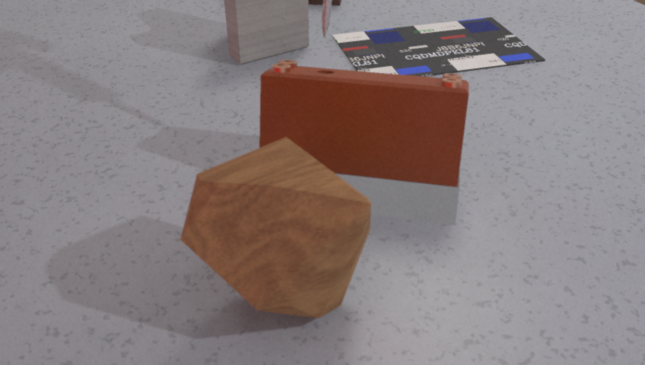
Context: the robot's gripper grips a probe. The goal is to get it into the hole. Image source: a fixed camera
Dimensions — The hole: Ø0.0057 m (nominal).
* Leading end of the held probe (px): (324, 37)
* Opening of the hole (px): (325, 72)
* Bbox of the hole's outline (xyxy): [316, 70, 334, 73]
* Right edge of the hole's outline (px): (334, 72)
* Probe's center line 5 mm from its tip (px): (325, 21)
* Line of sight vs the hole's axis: 80°
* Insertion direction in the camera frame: [-0.05, 0.94, 0.34]
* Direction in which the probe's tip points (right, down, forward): [-0.10, 0.98, 0.16]
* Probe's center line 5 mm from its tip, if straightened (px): (324, 21)
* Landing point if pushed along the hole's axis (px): (322, 71)
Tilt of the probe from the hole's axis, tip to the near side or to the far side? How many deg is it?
Can't tell exactly from this view: probably between 15° to the near side and 14° to the far side. A closer look or another angle would help.
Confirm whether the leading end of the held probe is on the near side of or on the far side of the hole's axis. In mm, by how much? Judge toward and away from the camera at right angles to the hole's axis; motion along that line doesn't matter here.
Far side, 1 mm
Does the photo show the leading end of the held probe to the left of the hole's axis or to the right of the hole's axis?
Left
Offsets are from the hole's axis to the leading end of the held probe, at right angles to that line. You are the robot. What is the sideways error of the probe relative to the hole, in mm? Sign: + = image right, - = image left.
-1 mm
